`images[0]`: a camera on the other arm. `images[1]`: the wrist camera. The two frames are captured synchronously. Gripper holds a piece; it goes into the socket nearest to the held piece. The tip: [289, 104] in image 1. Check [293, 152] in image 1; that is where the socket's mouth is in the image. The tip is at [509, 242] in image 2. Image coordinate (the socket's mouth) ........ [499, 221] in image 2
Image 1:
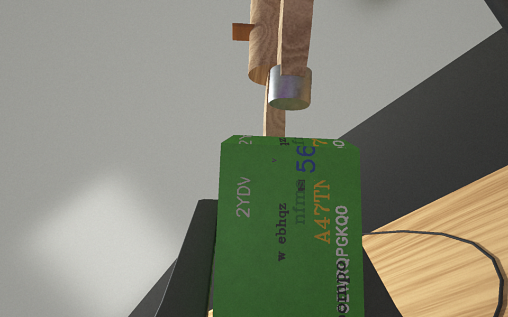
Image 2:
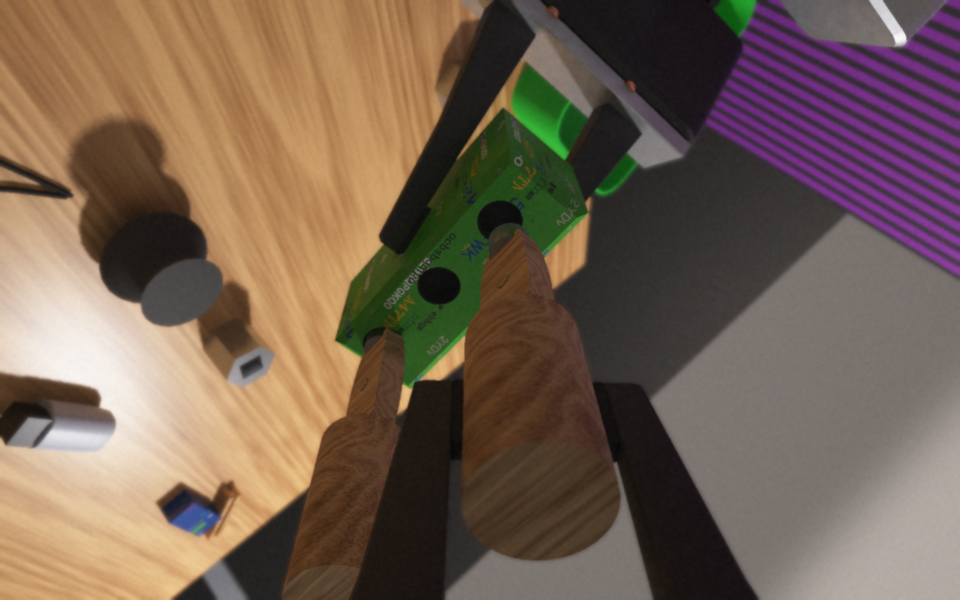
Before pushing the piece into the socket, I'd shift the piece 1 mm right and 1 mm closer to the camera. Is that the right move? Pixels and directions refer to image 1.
No. That move goes the wrong way. Swing the piece's rear end 3 degrees left, pivoting on its tip. Move the piece 1 mm right and 1 mm farther from the camera. Then push it straight in.

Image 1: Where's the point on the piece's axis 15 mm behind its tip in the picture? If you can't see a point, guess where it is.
[292, 48]

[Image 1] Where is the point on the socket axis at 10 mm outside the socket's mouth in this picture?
[293, 113]

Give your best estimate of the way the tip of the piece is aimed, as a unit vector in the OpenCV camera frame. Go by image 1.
[-0.08, 0.98, -0.17]

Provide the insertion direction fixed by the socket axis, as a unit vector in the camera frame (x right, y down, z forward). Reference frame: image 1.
[-0.03, 0.98, -0.20]

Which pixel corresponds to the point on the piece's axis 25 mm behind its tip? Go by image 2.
[515, 287]

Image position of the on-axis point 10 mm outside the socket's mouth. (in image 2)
[501, 238]

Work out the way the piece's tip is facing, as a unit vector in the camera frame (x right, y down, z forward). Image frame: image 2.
[-0.01, -0.47, 0.89]

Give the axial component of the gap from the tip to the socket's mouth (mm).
12

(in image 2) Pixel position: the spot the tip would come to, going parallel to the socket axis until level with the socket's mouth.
[507, 221]

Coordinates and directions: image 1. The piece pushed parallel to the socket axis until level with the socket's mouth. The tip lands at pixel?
[288, 150]

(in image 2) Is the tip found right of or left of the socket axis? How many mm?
2 mm right

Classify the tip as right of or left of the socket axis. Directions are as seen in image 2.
right
